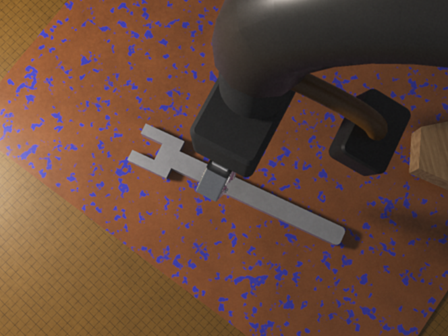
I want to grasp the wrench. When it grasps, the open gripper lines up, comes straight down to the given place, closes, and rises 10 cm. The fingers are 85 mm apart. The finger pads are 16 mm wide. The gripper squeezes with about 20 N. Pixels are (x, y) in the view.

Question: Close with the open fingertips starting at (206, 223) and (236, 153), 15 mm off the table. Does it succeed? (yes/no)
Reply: no
